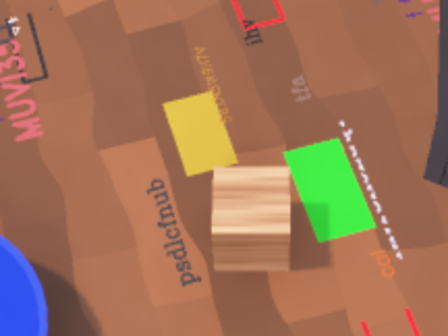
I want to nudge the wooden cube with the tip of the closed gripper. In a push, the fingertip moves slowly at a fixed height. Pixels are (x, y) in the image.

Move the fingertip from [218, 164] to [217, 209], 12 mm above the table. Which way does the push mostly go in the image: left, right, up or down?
down

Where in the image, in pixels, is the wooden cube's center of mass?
[251, 219]

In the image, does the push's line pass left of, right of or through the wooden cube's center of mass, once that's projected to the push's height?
Left of it

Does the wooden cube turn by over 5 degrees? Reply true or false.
true
